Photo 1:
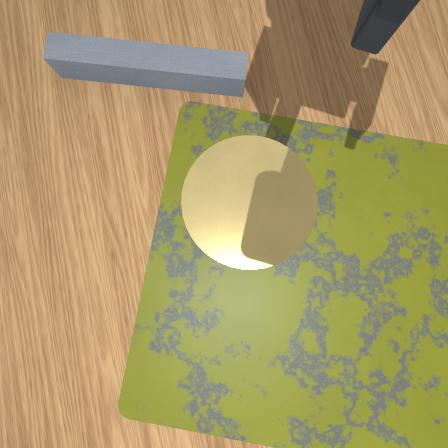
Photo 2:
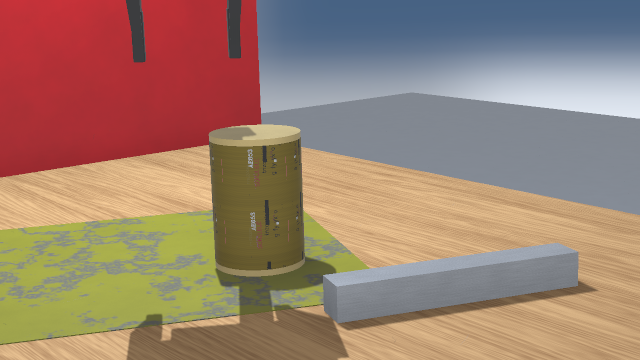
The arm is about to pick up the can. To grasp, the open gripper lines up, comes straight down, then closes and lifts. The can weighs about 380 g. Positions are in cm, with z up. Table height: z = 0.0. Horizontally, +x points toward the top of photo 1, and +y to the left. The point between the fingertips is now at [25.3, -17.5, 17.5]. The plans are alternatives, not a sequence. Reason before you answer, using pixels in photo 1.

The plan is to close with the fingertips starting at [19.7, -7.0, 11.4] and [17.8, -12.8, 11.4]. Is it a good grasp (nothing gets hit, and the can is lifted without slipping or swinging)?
Open fingertips: [168, 250] and [282, 288]
Their height above the table: 11.4 cm
Way in: clear.
Between the pads: nothing. They close 0.4 cm short of it.
Answer: No.

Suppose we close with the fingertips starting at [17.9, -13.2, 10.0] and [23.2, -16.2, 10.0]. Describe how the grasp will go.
Open fingertips: [283, 281] and [332, 189]
Their height above the table: 10.0 cm
Way in: clear.
The fingers overlap it by 1.0 cm from their tips.
They meet a corner or a slope.
That's too steep for friction to hold.
Answer: It slips out as the fingers close.
